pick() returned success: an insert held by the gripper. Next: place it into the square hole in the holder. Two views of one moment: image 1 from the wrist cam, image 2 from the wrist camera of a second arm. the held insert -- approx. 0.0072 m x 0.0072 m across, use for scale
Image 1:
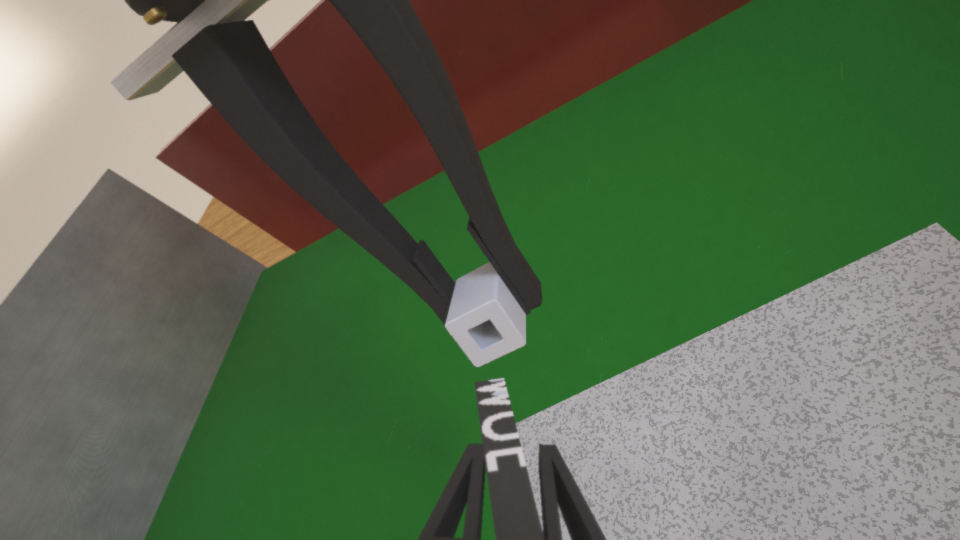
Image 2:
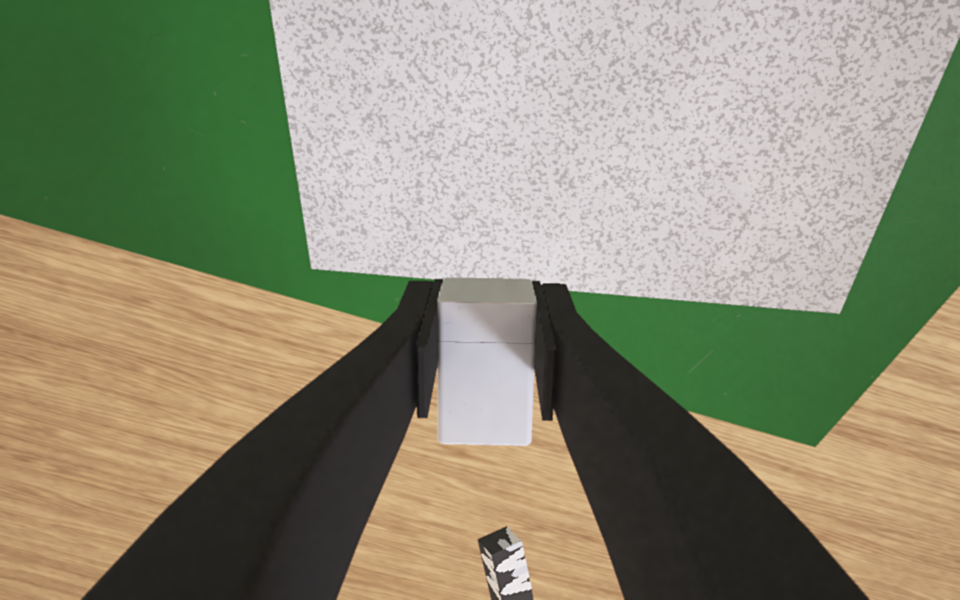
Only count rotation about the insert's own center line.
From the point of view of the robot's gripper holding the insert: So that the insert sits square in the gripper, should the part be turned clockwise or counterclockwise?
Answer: clockwise

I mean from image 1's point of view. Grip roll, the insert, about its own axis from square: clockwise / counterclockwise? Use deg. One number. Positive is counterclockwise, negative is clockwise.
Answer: 6

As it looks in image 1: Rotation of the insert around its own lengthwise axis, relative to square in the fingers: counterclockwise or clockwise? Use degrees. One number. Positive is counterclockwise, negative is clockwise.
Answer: 6

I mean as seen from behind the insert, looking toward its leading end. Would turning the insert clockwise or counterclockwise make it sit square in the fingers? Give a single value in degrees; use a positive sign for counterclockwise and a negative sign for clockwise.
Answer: -6

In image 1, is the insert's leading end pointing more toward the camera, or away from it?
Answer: away
